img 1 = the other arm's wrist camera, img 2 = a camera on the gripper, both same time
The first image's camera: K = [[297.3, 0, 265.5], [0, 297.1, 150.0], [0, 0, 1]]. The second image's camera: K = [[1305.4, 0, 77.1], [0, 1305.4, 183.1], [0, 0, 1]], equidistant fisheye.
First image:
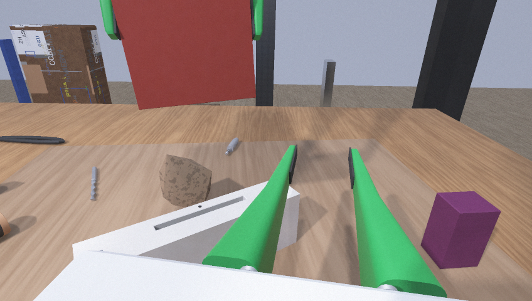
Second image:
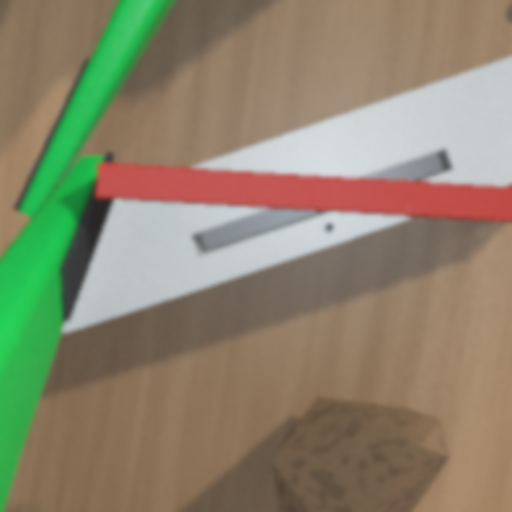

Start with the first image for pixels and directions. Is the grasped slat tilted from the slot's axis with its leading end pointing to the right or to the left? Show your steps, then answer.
Leading end at (199, 102)
30 mm back along its center line: (189, 39)
If it were straight, that would be at (194, 38)
The difference has a component of 5.0 px to the left
At about 2.25 px/mm, that's 5.0 / 2.25 = 2.2 mm
Its tail end leans asin(2.2 / 30) = 4° that way, so its leading end points to the right
So: Right

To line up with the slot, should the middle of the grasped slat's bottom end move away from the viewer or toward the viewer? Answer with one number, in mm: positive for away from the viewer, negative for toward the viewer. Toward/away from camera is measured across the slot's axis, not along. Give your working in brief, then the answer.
Leading end at (199, 102), slot at (203, 211)
Gap along the axis ≈ 67.8 mm
Pushed straight in, it lands at (207, 212)
Its miss has a component of 2.2 px toward the viewer
Scale that way ≈ 1.0 px/mm
Offset = 2.2 / 1.0 = 2.2 mm
So: 2.2

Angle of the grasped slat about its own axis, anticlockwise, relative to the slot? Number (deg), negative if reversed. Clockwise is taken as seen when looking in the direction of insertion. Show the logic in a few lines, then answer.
Across its leading end, its midline runs from (139, 108) to (255, 96)
Matched to the slot, that would run from (140, 115) to (248, 91)
So it's rolled about 22° clockwise
So: -22

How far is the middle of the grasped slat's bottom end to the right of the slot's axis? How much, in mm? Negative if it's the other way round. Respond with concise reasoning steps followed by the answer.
Leading end at (199, 102), slot at (203, 211)
Gap along the axis ≈ 67.8 mm
Pushed straight in, it lands at (207, 212)
Its miss has a component of 4.0 px to the right
Scale that way ≈ 1.71 px/mm
Offset = 4.0 / 1.71 = 2.3 mm
So: 2.3
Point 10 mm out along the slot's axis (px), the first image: (202, 197)
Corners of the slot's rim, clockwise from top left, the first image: (153, 225), (243, 195), (246, 198), (155, 230)
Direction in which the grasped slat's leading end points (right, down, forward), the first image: [0.05, 0.89, 0.46]
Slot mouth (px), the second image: (321, 203)
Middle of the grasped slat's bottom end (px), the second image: (306, 197)
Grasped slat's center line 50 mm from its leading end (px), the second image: (331, 194)
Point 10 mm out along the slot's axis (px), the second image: (321, 204)
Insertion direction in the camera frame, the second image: [0.19, -0.01, 0.98]
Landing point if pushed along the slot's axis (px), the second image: (310, 192)

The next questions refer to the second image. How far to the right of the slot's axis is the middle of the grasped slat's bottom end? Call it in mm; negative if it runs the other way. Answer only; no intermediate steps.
-2.3

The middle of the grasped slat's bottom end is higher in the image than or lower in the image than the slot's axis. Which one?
Higher

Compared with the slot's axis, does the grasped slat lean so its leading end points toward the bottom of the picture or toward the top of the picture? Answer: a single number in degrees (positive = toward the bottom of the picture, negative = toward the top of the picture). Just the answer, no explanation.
1
